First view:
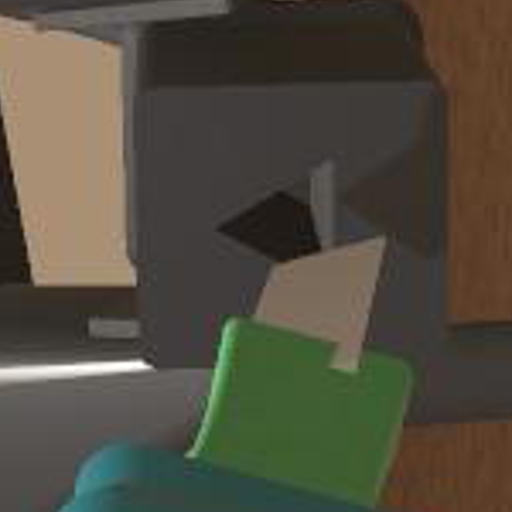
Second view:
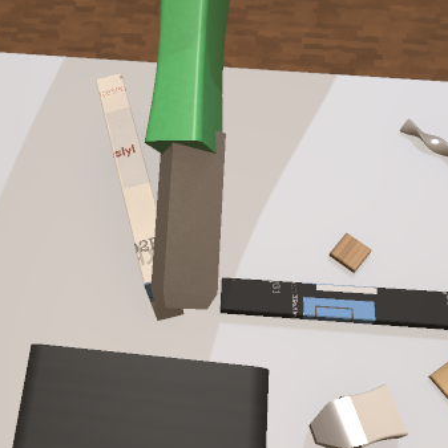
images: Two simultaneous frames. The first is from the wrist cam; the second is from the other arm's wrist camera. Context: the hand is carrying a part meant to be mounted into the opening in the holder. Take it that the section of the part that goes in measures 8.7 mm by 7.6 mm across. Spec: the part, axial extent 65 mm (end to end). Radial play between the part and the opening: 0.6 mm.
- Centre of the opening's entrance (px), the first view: (293,226)
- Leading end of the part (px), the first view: (343,273)
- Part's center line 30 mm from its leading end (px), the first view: (284,479)
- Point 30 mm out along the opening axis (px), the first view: (334,407)
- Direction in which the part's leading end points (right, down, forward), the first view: [0.17, -0.13, 0.98]
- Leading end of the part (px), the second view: (176,307)
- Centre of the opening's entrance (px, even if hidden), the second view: (159,369)
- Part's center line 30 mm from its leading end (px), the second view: (191,71)
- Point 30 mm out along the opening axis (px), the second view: (183,131)
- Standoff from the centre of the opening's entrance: 7.6 mm
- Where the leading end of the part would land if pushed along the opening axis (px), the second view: (169,373)
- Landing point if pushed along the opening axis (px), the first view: (332,235)

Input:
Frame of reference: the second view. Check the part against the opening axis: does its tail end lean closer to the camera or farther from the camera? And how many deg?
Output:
Closer, 13 degrees

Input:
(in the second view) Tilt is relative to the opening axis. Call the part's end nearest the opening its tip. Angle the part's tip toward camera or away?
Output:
toward

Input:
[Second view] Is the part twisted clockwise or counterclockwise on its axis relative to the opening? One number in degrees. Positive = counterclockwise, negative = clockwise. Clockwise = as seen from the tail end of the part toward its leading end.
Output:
-12

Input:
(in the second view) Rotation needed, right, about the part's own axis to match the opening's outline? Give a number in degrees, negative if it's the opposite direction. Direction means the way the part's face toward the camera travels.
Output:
12

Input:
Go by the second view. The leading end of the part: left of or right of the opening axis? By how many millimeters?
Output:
Right, 1.2 mm

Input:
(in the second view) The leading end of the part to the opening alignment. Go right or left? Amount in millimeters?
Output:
Left, 1.2 mm

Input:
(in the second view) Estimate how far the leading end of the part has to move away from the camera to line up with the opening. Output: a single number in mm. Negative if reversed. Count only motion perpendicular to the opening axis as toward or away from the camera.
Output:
-2.9

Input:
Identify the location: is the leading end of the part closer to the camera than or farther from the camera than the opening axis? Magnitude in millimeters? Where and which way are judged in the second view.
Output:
Farther, 2.9 mm

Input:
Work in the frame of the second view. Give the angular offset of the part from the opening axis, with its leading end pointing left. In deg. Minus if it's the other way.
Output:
-2
